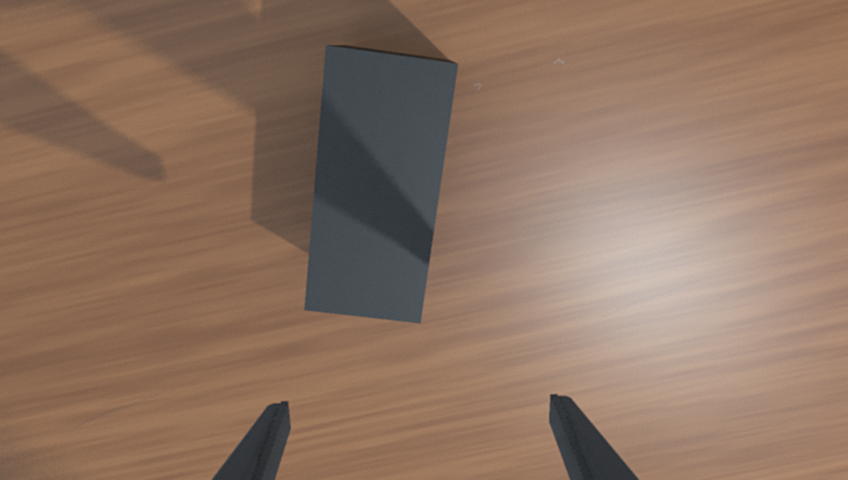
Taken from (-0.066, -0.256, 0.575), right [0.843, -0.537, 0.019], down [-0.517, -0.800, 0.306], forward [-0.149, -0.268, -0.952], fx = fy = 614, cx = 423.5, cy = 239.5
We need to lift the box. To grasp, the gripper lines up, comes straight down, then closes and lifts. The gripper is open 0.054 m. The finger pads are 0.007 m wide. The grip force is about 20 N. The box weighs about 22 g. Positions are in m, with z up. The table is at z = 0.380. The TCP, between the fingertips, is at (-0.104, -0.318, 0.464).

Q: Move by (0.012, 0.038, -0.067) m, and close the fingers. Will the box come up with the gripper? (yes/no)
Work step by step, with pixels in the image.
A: Open fingertips: (288, 169) and (472, 165)
Their height above the table: 0.017 m
Way in: clear.
The fingers overlap it by 0.022 m from their tips.
Width at the pads: 0.033 m
Once gripped, the pads press on it about 10° from head-on.
Weight: about 22 g
Center of mass: (380, 178), 0.003 m horizontally from the middle of where it's gripped
The pads can hold that.
Answer: yes
